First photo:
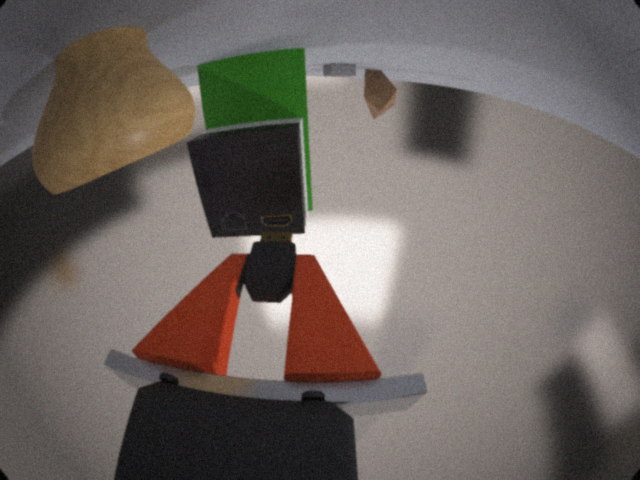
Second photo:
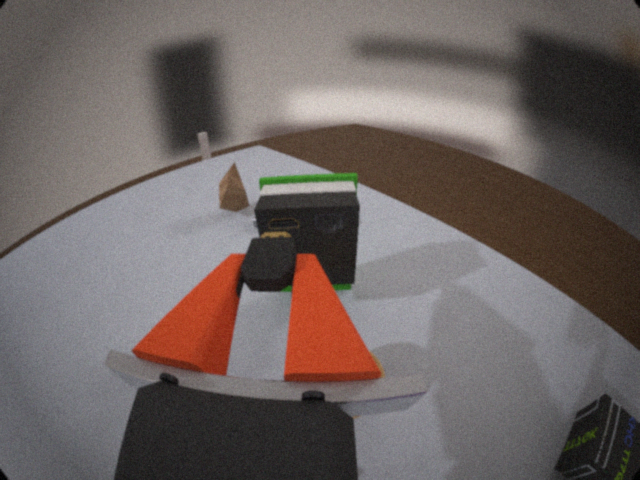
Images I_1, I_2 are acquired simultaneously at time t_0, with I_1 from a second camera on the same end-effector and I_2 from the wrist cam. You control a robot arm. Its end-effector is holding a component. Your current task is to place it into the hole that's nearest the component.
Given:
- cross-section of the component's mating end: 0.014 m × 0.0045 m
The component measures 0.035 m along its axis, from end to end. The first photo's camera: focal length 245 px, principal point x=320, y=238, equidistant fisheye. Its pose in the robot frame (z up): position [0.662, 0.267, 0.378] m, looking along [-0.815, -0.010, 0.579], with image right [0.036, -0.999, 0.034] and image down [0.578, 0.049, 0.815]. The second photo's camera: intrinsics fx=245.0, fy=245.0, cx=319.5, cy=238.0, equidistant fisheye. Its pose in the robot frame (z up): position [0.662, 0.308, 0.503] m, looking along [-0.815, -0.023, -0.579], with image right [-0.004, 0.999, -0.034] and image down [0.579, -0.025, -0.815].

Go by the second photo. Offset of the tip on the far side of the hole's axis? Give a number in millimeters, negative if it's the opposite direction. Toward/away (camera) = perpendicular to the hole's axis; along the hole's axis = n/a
0.0
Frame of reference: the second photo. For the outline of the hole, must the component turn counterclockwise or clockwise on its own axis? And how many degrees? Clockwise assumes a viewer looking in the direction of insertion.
Counterclockwise, 3°
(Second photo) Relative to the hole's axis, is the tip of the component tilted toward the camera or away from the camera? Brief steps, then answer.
If it were straight, the component would be seen about 36° from end-on
It's seen about 30° from end-on
Its rear end leans 36 - 30 = 6° toward the camera, so its tip points away from the camera
Final answer: Away
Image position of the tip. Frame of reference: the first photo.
x=277, y=235
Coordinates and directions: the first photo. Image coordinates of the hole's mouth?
x=276, y=220
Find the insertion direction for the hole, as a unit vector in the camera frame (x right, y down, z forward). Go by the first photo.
[-0.02, -0.58, 0.82]
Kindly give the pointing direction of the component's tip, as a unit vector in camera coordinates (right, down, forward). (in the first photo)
[0.00, -0.66, 0.75]
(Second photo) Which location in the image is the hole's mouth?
x=283, y=223
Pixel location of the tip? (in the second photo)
x=276, y=236
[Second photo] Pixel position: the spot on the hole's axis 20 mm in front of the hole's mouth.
x=278, y=248
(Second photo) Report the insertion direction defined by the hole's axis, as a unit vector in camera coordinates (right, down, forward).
[-0.02, -0.58, 0.82]
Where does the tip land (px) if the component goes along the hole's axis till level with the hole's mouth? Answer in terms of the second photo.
x=279, y=222
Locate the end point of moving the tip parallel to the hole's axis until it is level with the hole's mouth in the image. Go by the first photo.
x=280, y=221
